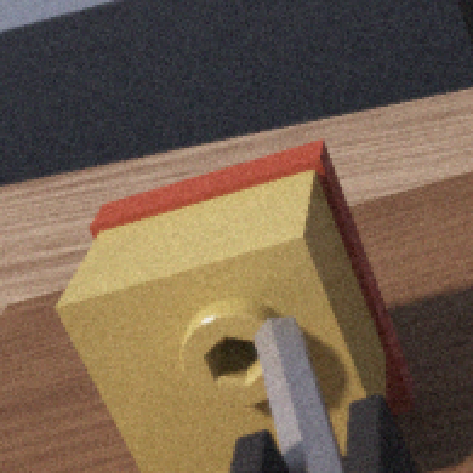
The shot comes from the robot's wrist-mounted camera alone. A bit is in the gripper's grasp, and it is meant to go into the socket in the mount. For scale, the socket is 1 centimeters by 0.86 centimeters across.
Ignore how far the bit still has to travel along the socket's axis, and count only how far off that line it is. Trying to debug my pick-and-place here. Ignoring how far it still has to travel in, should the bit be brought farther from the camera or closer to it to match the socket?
Farther
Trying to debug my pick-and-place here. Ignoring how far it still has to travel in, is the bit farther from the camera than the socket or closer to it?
Closer
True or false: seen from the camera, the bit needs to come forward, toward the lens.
False
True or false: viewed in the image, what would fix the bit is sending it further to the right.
False
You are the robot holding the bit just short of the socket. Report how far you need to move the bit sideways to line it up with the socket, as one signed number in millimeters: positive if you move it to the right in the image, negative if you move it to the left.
-6.5 mm
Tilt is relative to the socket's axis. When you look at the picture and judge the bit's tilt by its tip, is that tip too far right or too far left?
The tip is too far left.
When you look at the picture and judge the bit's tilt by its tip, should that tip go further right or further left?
The tip should go further right.
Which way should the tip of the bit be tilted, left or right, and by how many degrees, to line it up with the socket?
Right, 16 degrees
